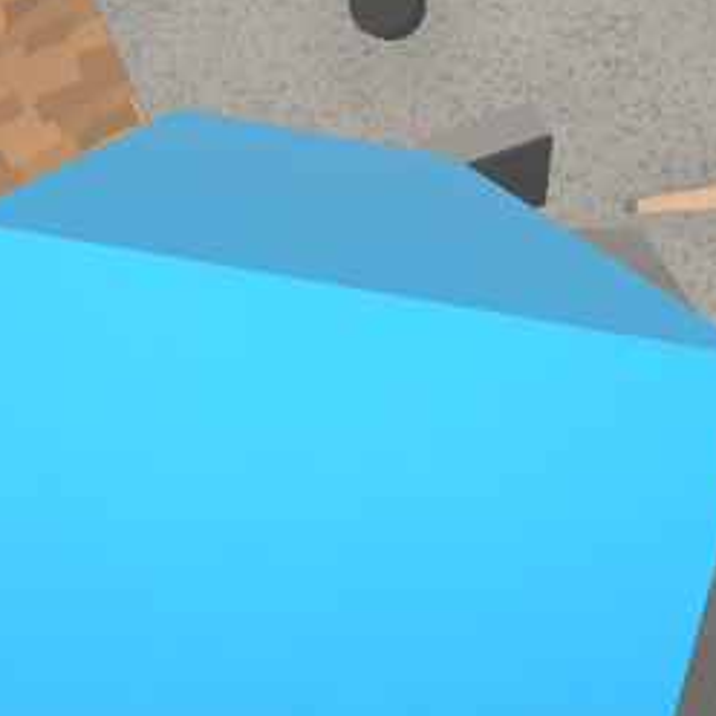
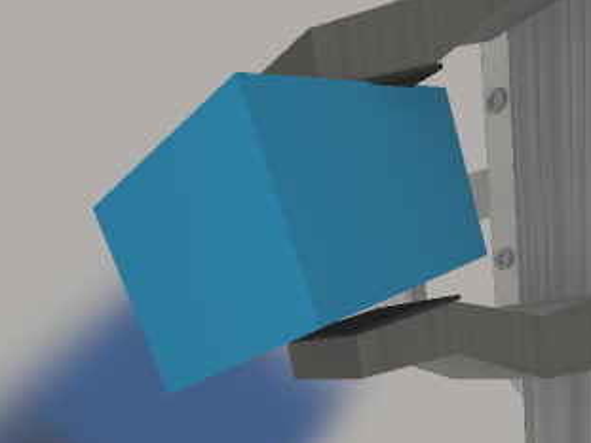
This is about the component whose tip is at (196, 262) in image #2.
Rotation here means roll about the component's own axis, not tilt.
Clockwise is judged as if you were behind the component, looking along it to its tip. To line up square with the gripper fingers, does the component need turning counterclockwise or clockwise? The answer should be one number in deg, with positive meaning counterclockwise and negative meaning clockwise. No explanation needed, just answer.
10
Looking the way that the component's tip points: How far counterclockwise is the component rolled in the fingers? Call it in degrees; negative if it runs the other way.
-10
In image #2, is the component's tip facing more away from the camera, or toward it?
Toward
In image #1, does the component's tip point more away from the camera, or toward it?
Away
